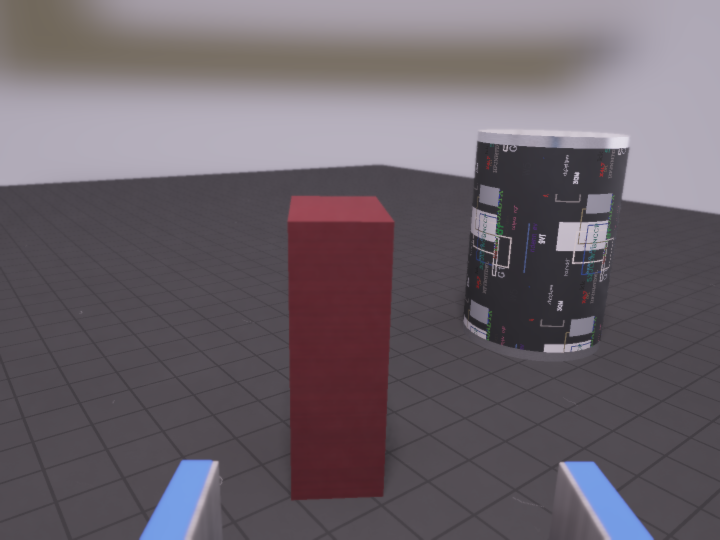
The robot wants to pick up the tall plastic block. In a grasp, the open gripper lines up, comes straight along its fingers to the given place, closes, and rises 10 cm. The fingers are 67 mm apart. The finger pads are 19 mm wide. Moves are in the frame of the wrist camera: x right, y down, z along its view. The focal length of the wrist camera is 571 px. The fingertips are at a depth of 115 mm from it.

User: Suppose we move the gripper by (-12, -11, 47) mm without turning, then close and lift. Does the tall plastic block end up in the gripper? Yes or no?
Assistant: No

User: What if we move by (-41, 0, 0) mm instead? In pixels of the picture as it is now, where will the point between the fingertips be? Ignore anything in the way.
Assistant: (182, 501)
